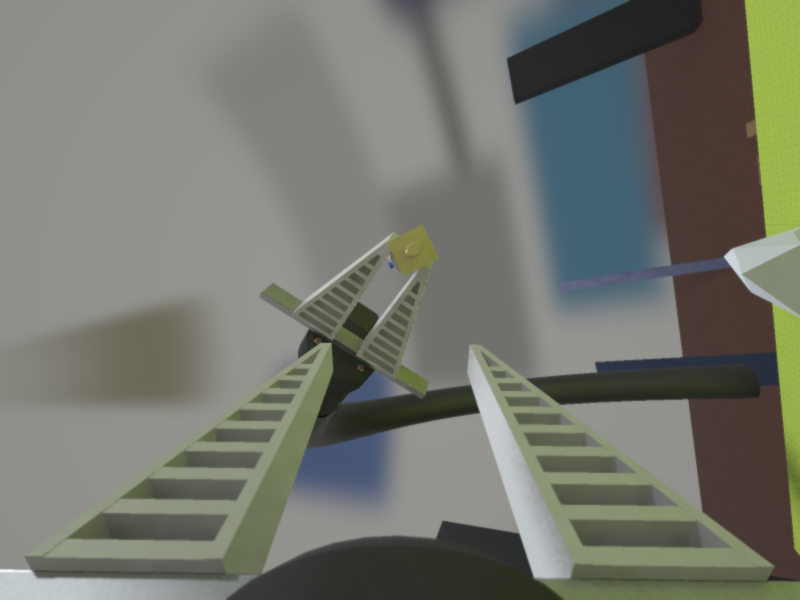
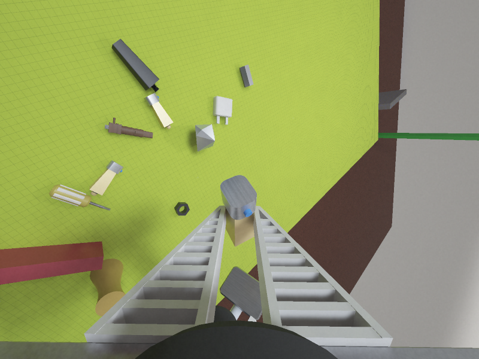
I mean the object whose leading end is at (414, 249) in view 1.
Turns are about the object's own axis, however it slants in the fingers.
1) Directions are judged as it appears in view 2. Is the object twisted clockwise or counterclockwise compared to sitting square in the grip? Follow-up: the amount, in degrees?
Counterclockwise, 29 degrees

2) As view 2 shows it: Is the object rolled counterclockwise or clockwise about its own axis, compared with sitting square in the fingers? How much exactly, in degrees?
Counterclockwise, 29 degrees

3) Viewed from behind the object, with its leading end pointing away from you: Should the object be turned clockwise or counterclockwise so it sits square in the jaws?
Clockwise

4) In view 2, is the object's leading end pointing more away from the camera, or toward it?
Away
